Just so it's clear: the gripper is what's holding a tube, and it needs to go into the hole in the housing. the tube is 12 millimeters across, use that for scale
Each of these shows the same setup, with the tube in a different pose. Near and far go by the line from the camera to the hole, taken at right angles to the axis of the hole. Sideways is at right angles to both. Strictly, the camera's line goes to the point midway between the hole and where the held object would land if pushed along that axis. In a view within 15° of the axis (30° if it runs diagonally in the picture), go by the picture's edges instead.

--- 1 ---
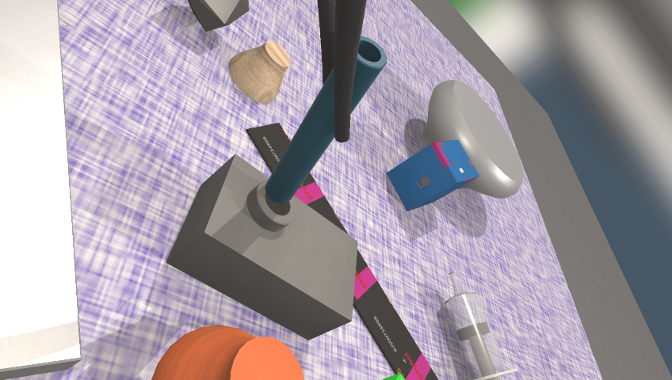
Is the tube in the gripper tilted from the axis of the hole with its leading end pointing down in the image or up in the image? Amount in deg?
11 degrees down
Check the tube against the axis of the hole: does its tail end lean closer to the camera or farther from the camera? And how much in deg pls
17 degrees closer
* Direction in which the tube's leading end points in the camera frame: [-0.41, 0.49, 0.77]
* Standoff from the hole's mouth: 0.0030 m

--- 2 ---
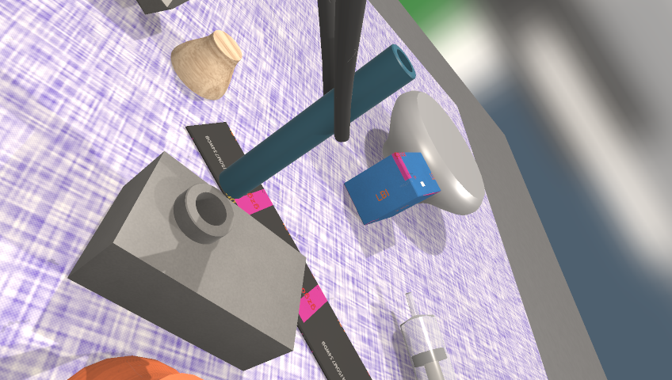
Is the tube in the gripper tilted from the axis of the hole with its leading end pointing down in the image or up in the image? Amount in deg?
0 degrees
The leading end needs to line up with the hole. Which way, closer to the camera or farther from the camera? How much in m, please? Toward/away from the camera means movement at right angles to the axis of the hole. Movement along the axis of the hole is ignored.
0.0145 m closer
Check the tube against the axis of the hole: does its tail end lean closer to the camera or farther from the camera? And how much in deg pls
0 degrees
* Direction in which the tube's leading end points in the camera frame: [-0.75, 0.46, 0.47]
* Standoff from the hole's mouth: 0.0021 m

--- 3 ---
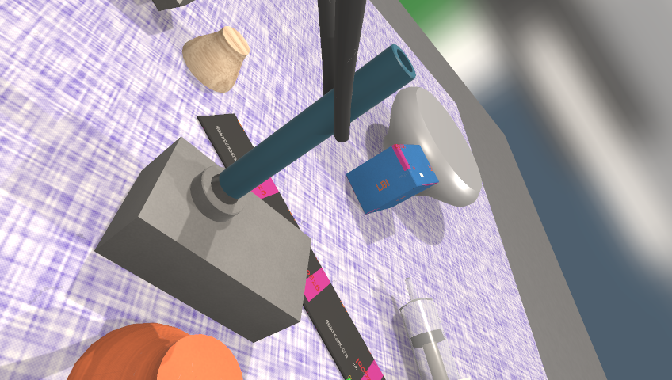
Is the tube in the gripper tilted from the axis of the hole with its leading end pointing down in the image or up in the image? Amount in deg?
0 degrees
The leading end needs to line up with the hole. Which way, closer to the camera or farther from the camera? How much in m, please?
0.0000 m
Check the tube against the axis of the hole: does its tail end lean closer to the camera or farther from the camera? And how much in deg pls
0 degrees
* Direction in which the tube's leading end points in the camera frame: [-0.75, 0.46, 0.47]
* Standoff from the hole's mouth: 0.0040 m

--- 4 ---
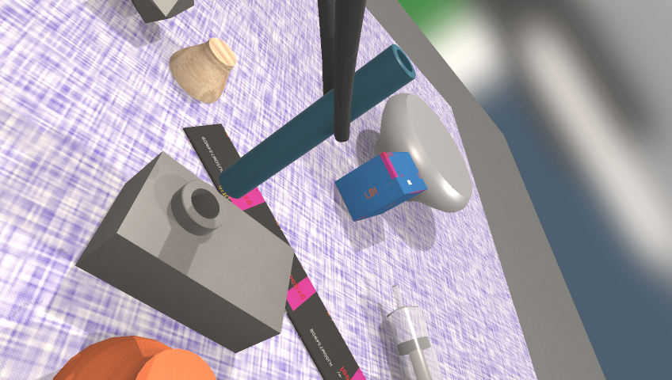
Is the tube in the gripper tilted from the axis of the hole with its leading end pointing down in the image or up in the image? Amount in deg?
0 degrees
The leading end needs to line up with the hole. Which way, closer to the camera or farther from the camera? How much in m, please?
0.0022 m closer
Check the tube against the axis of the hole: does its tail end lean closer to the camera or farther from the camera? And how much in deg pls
0 degrees
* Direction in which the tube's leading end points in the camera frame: [-0.75, 0.46, 0.47]
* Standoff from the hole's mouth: 0.0139 m

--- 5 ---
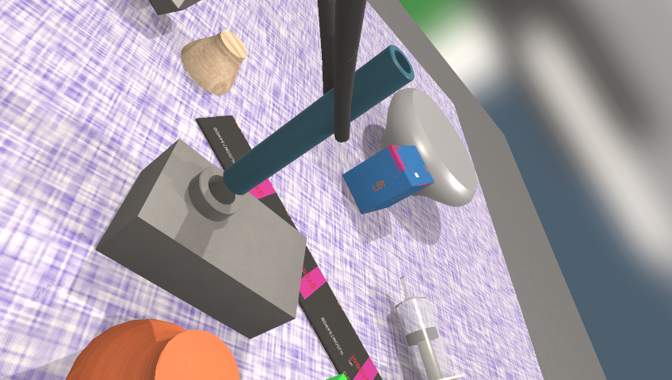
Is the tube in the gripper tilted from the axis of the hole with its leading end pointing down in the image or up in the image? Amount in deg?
0 degrees
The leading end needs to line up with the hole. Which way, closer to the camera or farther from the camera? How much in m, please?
0.0004 m farther
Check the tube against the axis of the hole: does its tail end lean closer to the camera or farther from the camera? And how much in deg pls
4 degrees closer
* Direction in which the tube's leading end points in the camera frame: [-0.73, 0.43, 0.53]
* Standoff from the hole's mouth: 0.0083 m

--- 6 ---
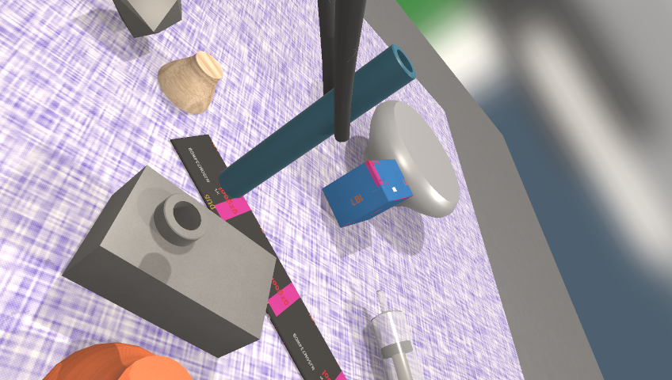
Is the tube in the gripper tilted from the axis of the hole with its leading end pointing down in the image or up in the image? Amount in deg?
0 degrees
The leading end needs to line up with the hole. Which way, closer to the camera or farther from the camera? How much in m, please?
0.0002 m closer
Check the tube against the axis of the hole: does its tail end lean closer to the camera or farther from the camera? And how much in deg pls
0 degrees
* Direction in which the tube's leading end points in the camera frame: [-0.75, 0.46, 0.47]
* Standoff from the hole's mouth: 0.0274 m

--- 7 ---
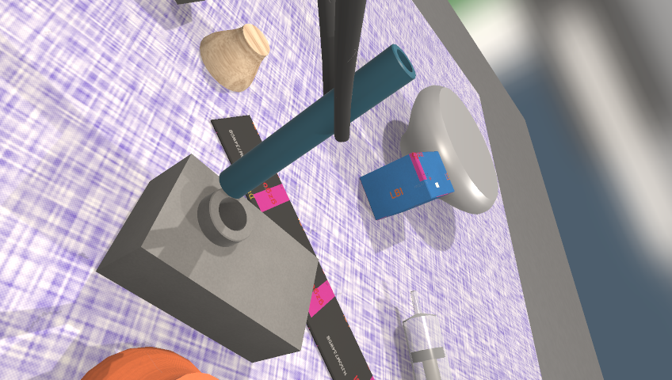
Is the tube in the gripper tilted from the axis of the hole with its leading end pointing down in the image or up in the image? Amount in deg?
5 degrees down
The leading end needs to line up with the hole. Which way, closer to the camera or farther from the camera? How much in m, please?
0.0063 m closer
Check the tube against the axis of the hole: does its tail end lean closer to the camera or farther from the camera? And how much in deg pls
3 degrees farther
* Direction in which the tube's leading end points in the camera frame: [-0.75, 0.46, 0.47]
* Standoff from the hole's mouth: 0.0008 m

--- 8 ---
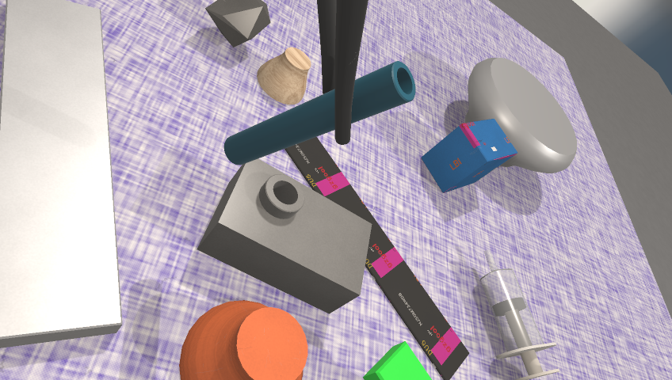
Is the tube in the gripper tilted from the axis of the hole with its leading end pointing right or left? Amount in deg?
21 degrees left
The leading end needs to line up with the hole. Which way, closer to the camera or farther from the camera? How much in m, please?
0.0206 m farther
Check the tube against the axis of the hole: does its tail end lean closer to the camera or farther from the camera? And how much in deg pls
5 degrees closer
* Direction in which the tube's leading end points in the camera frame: [-0.75, 0.20, 0.64]
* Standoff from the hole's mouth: 0.0240 m
